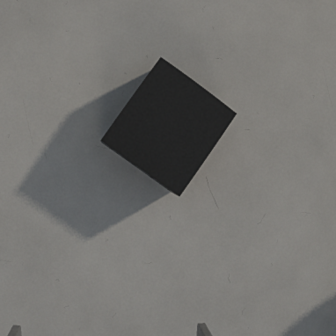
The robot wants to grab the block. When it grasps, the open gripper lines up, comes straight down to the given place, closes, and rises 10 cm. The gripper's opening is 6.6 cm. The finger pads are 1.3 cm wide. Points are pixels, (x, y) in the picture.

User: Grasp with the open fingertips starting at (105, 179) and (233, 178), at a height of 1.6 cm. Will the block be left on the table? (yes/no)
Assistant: yes
